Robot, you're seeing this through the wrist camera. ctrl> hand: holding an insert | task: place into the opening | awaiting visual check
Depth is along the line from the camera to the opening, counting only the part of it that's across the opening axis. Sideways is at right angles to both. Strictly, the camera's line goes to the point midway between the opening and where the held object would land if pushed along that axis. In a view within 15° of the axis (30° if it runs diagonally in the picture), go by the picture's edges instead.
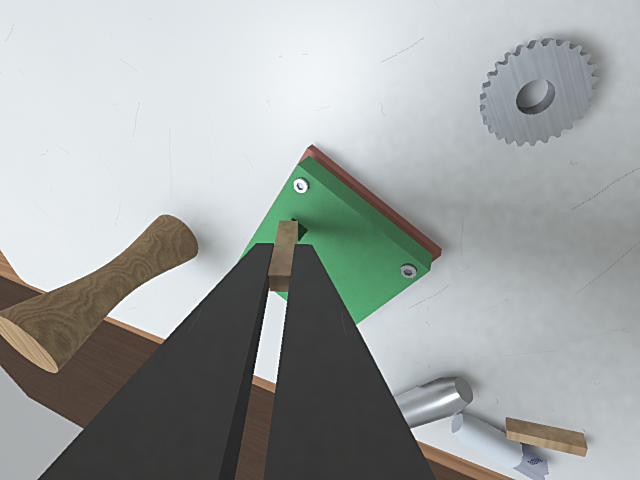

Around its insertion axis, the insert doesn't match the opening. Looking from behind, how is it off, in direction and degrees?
Counter-clockwise by 31°

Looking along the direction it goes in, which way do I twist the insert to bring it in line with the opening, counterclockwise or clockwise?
Twist it 31° clockwise.

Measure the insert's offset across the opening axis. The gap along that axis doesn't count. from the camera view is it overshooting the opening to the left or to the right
to the left

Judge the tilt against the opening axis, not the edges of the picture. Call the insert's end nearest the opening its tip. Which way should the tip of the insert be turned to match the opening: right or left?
Right

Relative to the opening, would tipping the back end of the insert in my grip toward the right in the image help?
No

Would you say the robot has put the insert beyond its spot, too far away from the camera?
No

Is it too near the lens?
Yes

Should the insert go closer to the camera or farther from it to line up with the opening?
Farther
